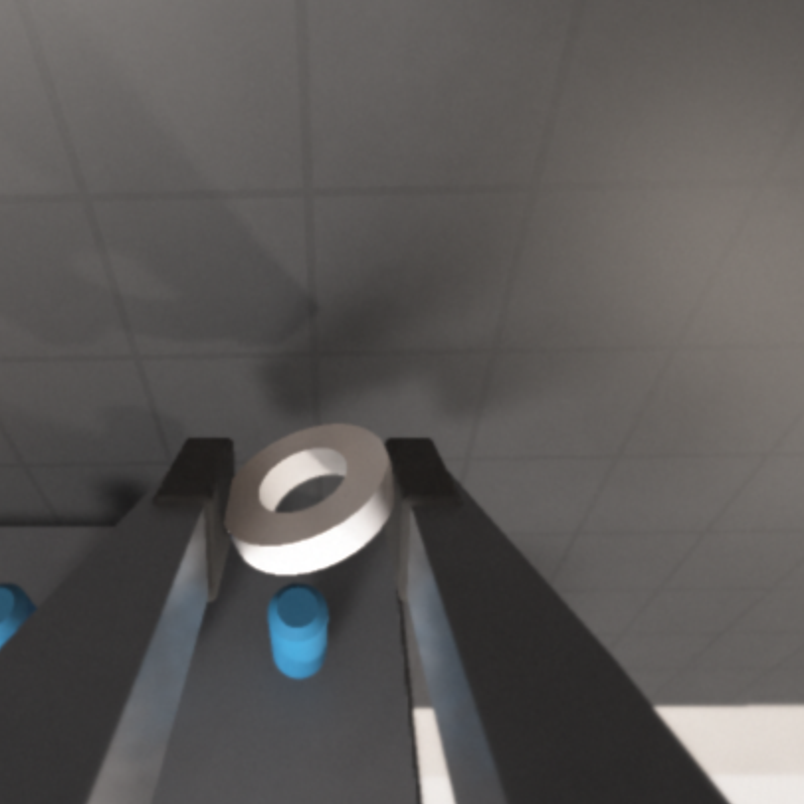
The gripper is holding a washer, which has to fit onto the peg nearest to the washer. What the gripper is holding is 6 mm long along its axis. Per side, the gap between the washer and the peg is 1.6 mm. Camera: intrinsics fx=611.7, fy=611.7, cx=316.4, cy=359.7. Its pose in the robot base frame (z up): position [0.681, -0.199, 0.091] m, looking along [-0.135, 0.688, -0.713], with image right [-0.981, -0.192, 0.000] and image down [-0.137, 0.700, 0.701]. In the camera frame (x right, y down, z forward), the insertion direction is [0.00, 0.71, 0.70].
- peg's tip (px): (297, 607)
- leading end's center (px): (315, 505)
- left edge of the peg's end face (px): (277, 608)
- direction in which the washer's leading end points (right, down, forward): [0.34, 0.83, 0.43]
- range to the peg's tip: 13.8 cm
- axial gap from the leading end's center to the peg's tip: 35 mm
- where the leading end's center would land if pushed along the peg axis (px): (315, 595)
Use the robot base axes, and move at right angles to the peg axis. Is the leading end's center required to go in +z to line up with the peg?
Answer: yes
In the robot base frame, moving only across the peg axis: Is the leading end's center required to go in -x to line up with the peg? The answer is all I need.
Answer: no
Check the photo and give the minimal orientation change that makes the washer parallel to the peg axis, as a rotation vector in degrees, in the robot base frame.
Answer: [-16, -3, -20]
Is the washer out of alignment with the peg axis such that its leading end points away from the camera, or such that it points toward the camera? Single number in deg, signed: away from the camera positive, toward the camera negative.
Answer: -18
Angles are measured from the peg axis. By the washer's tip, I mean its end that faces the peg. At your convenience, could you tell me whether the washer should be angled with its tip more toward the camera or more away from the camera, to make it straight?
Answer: Away
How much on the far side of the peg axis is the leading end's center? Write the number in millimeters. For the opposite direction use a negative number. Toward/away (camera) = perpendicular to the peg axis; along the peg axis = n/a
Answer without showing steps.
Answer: 2
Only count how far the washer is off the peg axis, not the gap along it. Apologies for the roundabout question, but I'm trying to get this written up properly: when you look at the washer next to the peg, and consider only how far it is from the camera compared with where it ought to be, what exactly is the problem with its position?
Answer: It's too far from the camera
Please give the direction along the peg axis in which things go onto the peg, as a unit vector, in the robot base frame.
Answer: [-0.19, 0.98, 0.00]
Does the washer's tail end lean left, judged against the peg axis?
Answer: yes
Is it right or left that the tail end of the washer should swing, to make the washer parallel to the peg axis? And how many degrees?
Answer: 19° right
